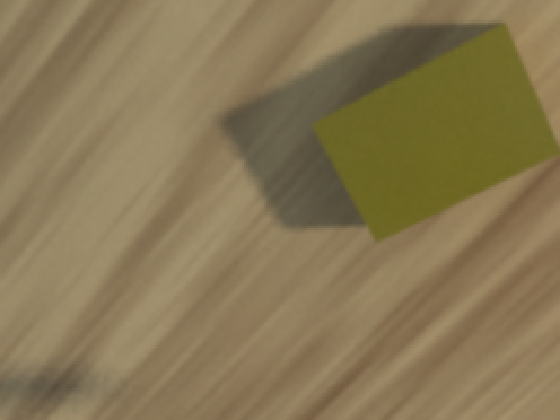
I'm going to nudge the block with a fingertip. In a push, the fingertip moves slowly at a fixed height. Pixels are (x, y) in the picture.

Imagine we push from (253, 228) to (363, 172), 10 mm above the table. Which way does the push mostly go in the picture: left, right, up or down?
right

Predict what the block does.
It slides along with almost no turn.
